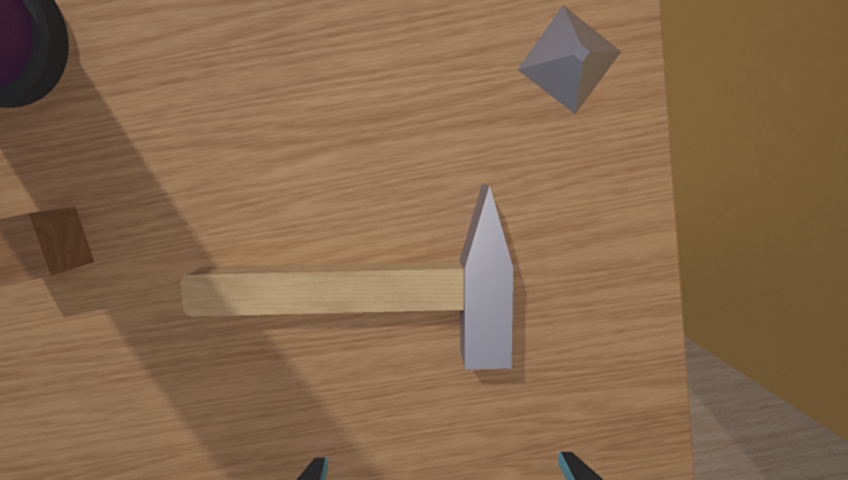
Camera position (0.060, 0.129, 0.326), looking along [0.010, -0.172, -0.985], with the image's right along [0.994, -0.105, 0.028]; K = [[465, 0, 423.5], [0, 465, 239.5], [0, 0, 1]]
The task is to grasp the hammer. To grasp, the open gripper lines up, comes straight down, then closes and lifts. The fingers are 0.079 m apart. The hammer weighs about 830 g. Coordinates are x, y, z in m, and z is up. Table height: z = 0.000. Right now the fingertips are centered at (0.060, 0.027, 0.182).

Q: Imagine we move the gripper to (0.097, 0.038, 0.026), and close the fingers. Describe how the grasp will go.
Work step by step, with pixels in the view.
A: Open fingertips: (422, 290) and (540, 289)
Their height above the table: 0.026 m
Way in: clear.
The fingers overlap it by 0.005 m from their tips.
Width at the pads: 0.031 m
Once gripped, the pads press on it head-on.
Weight: about 830 g
Center of mass: (470, 291), 0.012 m horizontally from the middle of where it's gripped
The pads can hold that.
Answer: It's held firmly, and lifts cleanly.

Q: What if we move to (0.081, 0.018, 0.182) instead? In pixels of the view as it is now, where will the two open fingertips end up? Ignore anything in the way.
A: (391, 478) and (618, 472)

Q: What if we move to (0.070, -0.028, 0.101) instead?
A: (387, 455) and (534, 451)

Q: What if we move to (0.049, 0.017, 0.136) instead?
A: (324, 418) and (503, 414)
